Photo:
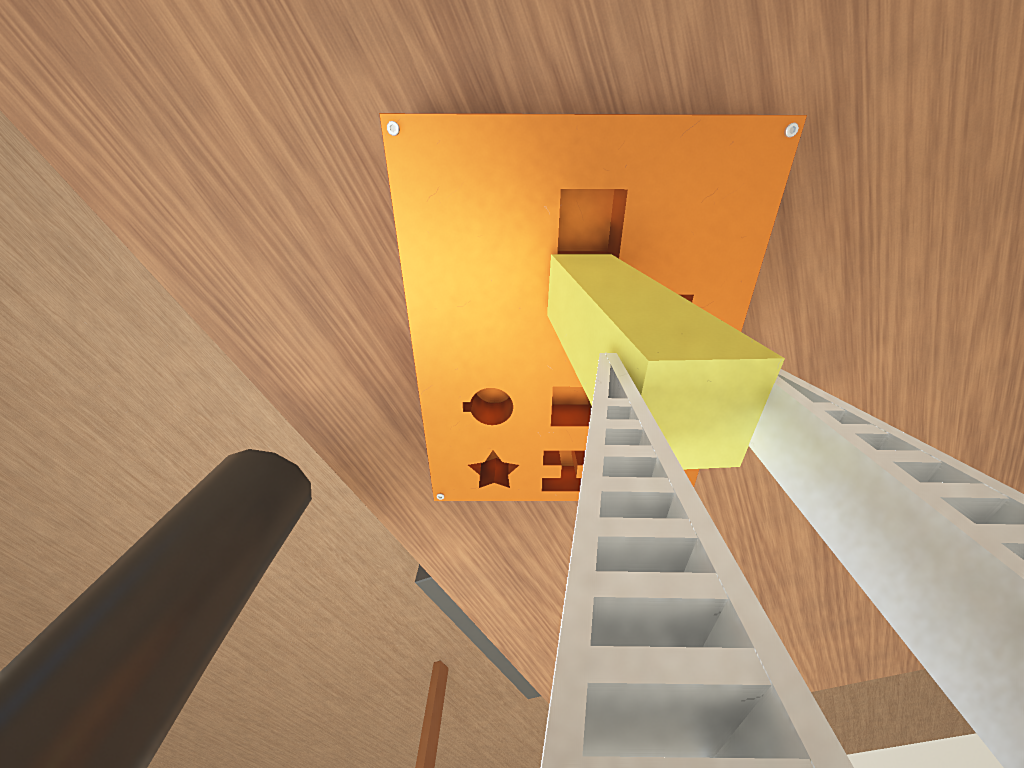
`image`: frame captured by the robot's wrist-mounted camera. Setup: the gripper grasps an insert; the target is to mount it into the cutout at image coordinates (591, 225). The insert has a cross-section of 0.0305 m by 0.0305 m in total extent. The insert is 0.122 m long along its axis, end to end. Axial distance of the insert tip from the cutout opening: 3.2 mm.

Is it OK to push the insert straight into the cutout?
No. Tilt the insert's back end 5 degrees left, pivoting on its tip. Shift the insert 4 mm right and 28 mm up in the image. Then push it straight in.
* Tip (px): (578, 285)
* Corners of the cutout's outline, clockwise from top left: (560, 189), (627, 189), (618, 259), (557, 259)
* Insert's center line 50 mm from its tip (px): (607, 317)
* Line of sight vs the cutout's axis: 11 degrees
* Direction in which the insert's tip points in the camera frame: [-0.09, -0.50, 0.86]
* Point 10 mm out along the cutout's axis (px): (594, 227)
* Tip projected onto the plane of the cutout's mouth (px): (577, 284)
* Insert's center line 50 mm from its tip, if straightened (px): (596, 315)
